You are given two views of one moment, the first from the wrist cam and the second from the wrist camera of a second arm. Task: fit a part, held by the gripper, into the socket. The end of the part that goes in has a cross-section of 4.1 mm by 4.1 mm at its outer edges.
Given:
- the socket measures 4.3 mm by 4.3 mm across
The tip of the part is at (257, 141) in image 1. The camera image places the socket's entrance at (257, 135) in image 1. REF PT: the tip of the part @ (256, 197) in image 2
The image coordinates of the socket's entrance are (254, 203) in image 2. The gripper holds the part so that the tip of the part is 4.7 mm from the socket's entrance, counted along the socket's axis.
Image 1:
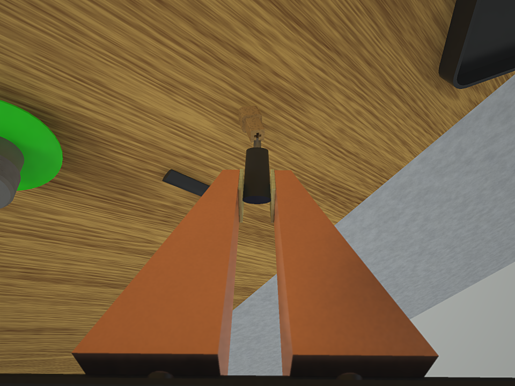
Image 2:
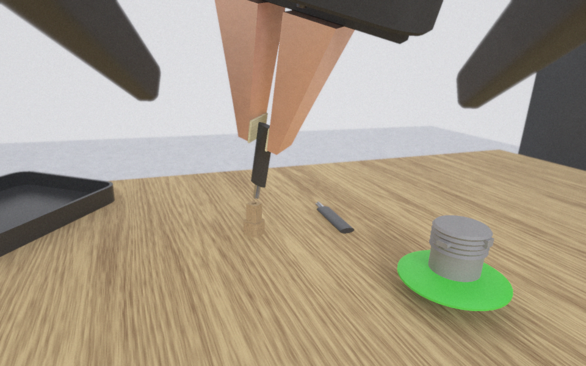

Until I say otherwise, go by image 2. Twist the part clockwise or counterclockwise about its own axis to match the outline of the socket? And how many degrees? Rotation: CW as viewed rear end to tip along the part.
Can't tell exactly from this view: probably between 20.0 degrees clockwise and 20.0 degrees counterclockwise. A closer look or another angle would help.
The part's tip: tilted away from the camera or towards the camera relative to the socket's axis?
Away
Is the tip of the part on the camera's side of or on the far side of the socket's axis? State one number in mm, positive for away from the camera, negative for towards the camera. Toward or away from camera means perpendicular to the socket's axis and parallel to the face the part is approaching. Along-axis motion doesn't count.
-0.7
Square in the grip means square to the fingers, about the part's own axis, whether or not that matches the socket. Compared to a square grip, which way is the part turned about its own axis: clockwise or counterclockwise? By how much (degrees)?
Unclear from this view: probably between 6.0 degrees clockwise and 35.0 degrees counterclockwise. A closer look or another angle would help.
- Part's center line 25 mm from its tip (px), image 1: (257, 162)
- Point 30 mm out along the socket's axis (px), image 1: (272, 169)
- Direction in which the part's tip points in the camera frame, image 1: [0.00, -0.57, 0.82]
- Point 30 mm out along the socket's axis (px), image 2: (254, 161)
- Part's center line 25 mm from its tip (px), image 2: (260, 167)
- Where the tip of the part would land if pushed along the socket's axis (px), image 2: (256, 203)
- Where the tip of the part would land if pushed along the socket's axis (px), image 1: (255, 136)
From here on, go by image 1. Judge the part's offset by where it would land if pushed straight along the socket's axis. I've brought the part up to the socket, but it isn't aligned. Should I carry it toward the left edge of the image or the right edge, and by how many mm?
The right edge, 1.4 mm
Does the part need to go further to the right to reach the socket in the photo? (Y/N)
Y
